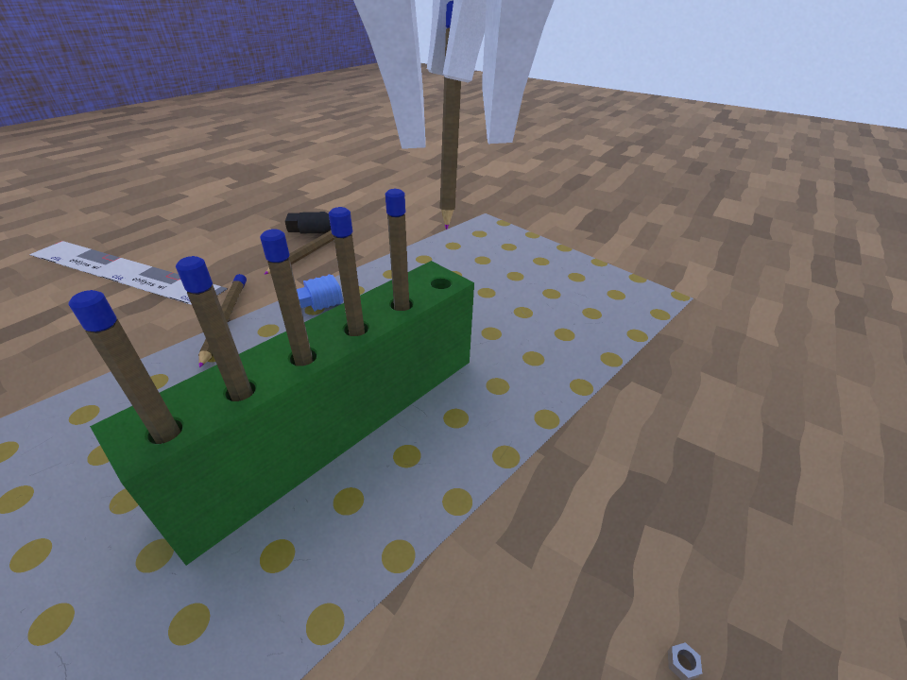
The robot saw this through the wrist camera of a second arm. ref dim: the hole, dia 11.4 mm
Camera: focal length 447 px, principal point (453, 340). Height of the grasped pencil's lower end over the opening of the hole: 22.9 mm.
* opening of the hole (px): (440, 282)
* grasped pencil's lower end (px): (446, 229)
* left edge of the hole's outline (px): (430, 282)
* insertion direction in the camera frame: [-0.02, 0.77, 0.63]
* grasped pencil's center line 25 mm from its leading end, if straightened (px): (447, 184)
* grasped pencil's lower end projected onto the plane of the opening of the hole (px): (446, 265)
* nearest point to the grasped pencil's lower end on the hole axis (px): (441, 245)
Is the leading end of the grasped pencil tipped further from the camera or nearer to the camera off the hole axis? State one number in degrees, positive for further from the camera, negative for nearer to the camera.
-13.9
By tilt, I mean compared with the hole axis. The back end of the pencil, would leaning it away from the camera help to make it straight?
No
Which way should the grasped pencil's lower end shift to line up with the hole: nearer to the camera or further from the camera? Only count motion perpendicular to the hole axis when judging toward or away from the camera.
nearer
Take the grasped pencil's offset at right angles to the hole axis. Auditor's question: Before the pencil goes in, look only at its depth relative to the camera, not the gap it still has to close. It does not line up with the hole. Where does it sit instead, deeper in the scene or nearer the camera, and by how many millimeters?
Deeper in the scene, 18.8 mm
